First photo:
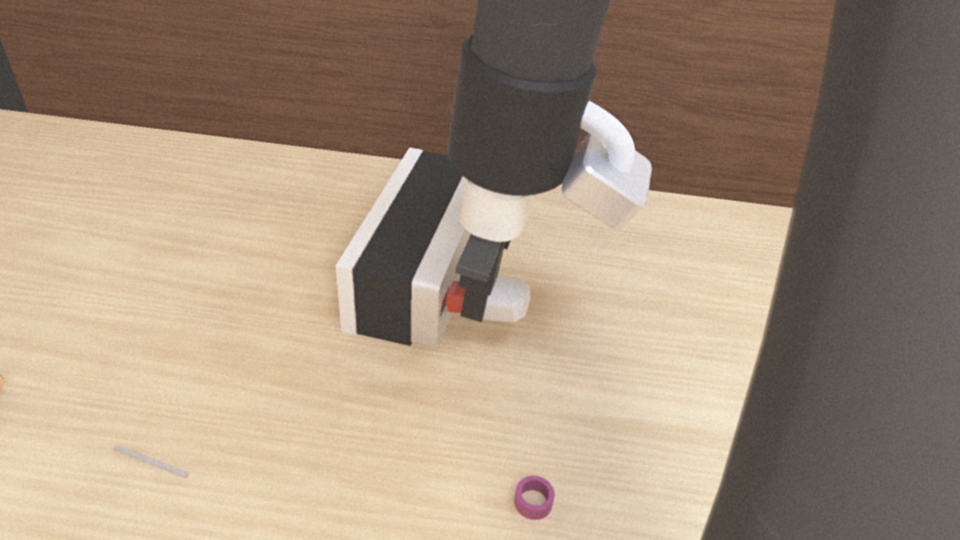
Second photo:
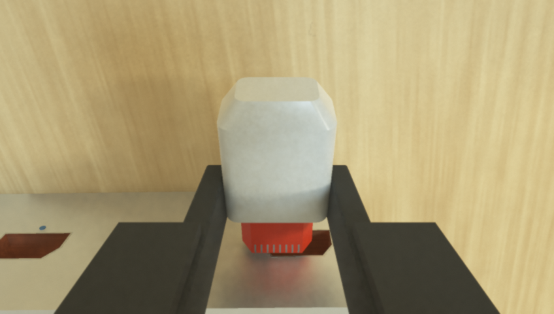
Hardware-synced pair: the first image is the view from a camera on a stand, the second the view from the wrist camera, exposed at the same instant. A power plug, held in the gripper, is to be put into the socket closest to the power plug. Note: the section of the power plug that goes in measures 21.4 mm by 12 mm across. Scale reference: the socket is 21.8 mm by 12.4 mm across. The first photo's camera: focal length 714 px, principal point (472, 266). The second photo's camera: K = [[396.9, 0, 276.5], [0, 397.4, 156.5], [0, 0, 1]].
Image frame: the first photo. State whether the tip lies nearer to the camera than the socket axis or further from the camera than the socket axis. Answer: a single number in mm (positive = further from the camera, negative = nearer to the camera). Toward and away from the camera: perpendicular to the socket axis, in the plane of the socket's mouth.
4.0

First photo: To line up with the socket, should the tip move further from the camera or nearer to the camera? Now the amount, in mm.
Nearer, 4.0 mm

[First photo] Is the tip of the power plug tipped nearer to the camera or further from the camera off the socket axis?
Further

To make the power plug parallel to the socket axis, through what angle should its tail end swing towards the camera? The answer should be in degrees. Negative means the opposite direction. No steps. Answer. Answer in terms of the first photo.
-8.0

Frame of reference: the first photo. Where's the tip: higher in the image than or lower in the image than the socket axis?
Higher

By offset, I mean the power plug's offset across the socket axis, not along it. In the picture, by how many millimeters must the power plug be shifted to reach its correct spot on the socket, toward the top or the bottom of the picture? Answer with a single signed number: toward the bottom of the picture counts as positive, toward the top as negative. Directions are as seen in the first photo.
+4.8 mm

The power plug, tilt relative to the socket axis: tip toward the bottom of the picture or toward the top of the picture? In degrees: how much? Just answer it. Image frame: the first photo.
Down, 6.7°
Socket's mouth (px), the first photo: (444, 300)
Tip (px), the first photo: (451, 294)
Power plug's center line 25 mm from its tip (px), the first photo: (487, 297)
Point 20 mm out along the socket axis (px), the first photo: (474, 307)
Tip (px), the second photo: (277, 238)
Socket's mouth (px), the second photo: (296, 242)
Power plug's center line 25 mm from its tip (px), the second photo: (277, 176)
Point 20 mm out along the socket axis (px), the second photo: (297, 188)
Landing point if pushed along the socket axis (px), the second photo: (277, 244)
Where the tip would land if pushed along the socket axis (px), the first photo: (447, 293)
